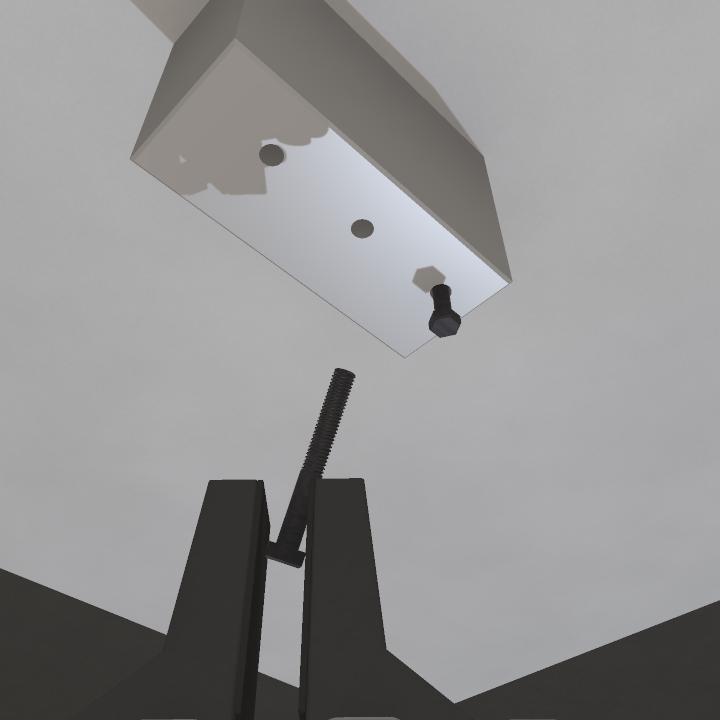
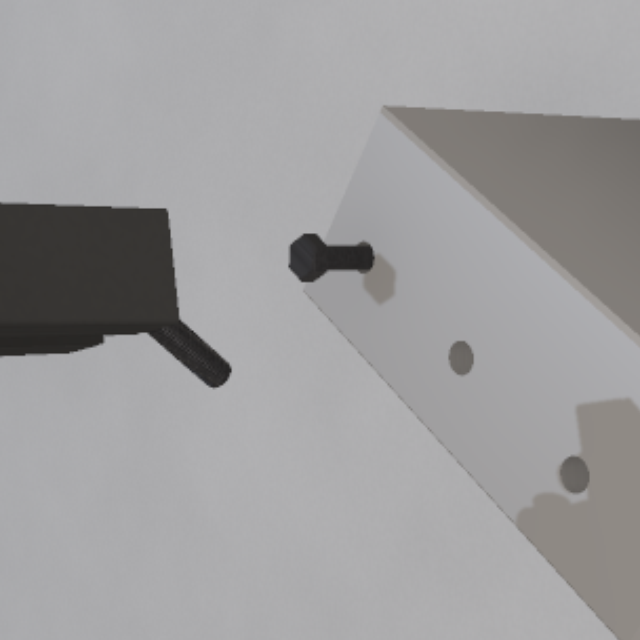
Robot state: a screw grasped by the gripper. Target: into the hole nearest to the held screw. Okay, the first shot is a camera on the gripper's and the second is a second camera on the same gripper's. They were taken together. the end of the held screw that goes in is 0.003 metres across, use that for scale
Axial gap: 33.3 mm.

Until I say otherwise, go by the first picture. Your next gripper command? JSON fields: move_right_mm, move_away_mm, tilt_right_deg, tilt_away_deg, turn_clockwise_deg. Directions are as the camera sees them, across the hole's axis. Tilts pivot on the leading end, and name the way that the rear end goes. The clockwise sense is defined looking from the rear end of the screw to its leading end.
{"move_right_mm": 2.6, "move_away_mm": 0.9, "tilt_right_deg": 18, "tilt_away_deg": -30, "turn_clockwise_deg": 0}
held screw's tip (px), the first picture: (345, 372)
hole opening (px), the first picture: (362, 228)
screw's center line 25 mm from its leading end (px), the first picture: (282, 561)
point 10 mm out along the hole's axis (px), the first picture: (363, 267)
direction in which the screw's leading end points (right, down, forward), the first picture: [0.30, -0.92, 0.26]
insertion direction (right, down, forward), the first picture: [-0.01, -0.70, 0.72]
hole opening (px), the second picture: (461, 358)
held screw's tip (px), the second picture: (218, 375)
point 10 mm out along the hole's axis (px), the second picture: (388, 361)
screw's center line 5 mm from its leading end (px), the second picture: (189, 349)
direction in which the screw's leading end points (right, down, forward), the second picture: [0.61, 0.51, 0.60]
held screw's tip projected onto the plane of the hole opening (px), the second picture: (479, 363)
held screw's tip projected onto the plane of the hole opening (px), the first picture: (346, 224)

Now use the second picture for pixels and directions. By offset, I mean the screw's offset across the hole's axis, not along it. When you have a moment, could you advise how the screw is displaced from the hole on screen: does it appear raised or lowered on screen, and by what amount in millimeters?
Lowered, 0.6 mm

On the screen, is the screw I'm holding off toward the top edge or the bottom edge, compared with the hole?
bottom

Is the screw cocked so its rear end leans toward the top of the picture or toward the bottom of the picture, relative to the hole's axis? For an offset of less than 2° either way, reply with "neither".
up

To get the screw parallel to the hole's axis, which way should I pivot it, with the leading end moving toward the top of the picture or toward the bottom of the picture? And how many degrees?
up, 30.3°
